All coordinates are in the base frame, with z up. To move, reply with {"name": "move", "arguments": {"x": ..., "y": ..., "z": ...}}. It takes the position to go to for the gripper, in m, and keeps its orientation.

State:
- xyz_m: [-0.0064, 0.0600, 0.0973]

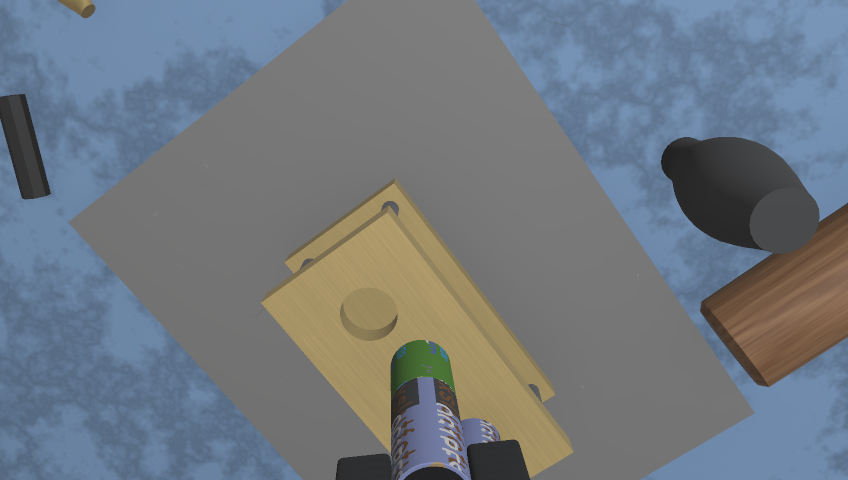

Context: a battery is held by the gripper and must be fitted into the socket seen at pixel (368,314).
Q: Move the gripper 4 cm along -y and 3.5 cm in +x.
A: {"name": "move", "arguments": {"x": 0.0286, "y": 0.0200, "z": 0.0973}}
